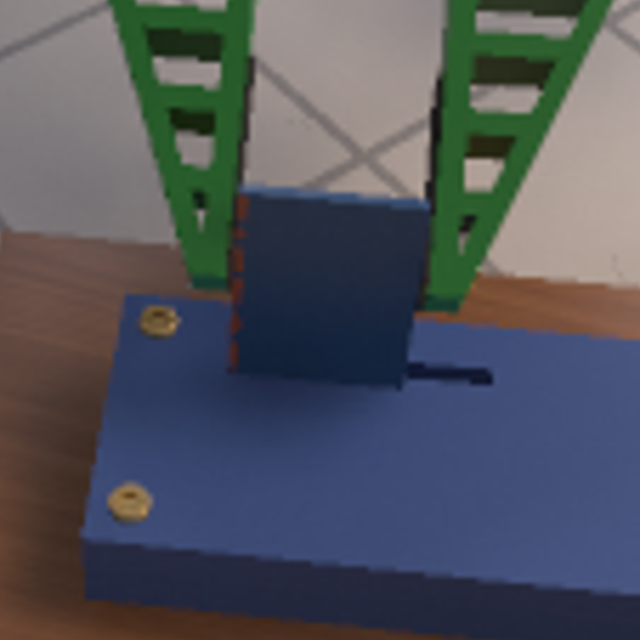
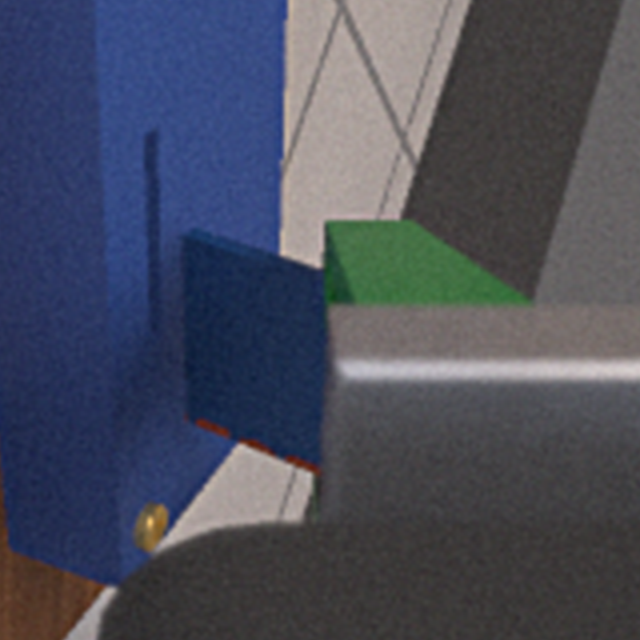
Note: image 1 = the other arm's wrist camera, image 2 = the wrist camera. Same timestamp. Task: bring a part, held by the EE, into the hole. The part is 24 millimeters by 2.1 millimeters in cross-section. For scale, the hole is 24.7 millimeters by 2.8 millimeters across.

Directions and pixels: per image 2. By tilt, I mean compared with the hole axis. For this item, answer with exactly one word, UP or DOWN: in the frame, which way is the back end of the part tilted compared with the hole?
DOWN
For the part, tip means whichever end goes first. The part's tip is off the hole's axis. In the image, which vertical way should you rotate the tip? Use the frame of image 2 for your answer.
Down
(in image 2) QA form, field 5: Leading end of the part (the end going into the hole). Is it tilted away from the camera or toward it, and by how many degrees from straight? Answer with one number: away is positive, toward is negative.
6°
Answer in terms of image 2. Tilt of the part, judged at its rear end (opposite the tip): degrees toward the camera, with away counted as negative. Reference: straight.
6°
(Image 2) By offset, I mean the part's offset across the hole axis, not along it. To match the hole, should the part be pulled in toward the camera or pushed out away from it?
Pulled in
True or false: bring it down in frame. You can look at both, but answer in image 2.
False
